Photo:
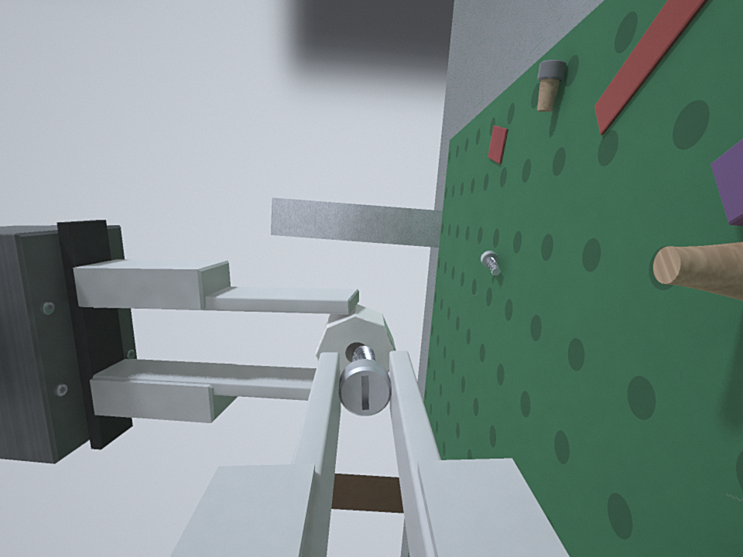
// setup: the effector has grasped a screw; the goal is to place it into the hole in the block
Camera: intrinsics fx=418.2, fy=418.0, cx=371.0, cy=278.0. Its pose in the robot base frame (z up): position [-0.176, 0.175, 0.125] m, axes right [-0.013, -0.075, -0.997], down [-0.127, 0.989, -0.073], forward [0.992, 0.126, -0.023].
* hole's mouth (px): (356, 353)
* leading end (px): (363, 356)
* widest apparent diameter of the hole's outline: 23 px
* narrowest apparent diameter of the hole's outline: 22 px
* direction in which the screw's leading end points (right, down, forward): [-0.03, -0.18, 0.98]
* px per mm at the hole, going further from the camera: 2.6
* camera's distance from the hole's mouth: 15.8 cm
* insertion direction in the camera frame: [-0.02, -0.18, 0.98]
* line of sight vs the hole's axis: 20.8 degrees
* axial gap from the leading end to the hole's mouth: 8 mm
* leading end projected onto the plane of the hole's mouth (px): (363, 348)
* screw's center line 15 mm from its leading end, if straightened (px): (364, 373)

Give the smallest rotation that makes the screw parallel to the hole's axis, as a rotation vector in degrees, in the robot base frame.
[0, 1, 0]

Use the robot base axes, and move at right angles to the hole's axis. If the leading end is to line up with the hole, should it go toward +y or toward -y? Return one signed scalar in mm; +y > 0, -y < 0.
2

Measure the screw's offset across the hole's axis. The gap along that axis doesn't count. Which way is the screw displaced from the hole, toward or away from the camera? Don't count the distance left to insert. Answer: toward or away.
toward

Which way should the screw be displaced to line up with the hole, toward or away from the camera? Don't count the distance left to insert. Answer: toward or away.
away

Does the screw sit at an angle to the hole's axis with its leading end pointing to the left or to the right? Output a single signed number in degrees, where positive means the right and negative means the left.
-0.6

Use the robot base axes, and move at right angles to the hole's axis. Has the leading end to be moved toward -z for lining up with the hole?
no
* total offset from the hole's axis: 3 mm
